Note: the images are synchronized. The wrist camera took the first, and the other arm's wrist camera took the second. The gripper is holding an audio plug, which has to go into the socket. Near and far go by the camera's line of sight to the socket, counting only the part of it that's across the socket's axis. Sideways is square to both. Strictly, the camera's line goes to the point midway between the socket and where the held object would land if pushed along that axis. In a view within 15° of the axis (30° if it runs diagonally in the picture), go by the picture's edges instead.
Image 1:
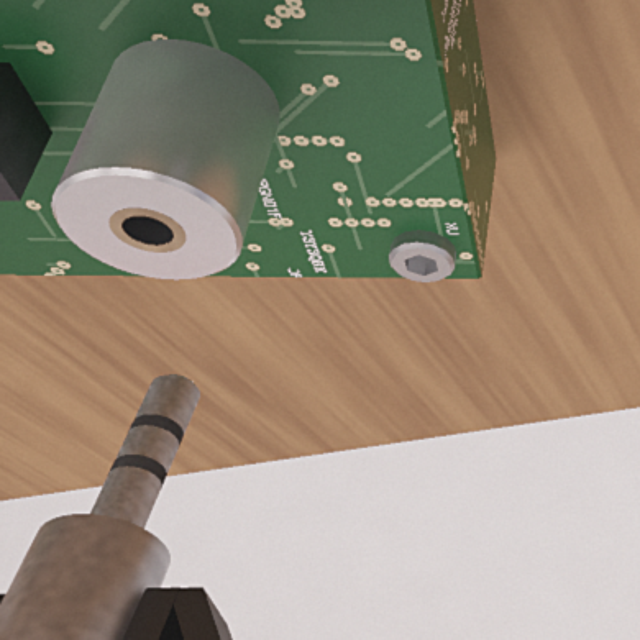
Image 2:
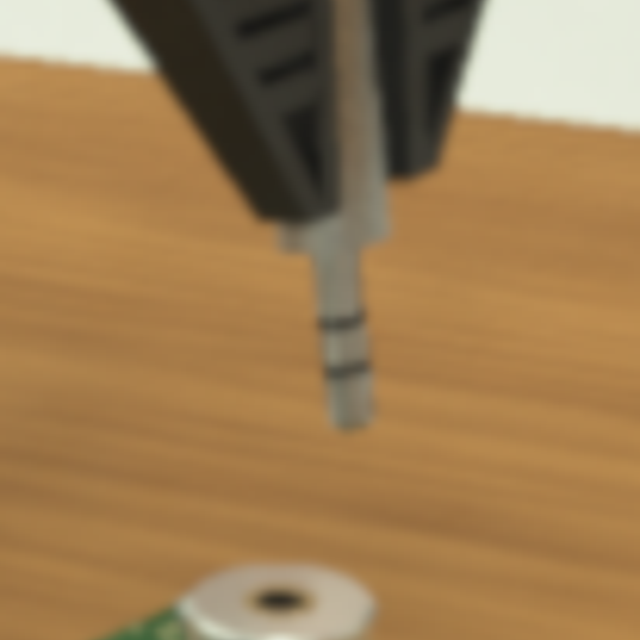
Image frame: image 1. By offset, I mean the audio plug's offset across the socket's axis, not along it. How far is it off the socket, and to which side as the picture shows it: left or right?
5.6 mm to the right
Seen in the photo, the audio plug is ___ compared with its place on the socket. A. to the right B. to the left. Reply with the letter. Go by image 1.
A
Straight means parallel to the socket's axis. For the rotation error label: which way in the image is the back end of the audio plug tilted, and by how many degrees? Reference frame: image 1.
Left, 5°
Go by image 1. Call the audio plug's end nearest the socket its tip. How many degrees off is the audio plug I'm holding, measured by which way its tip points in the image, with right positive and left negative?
5°
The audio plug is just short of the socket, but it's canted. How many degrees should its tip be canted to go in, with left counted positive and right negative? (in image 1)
+5°
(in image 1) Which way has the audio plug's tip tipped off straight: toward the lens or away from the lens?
Away from the lens, by 9°.
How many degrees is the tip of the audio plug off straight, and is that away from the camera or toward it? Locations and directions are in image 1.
9°, away from the camera
